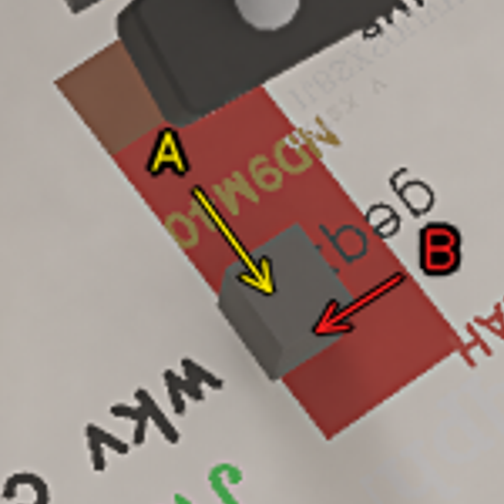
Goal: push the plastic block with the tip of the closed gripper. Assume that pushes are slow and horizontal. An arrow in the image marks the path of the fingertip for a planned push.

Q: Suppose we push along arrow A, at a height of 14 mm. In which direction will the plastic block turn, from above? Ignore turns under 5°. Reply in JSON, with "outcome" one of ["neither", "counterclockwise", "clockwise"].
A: {"outcome": "neither"}
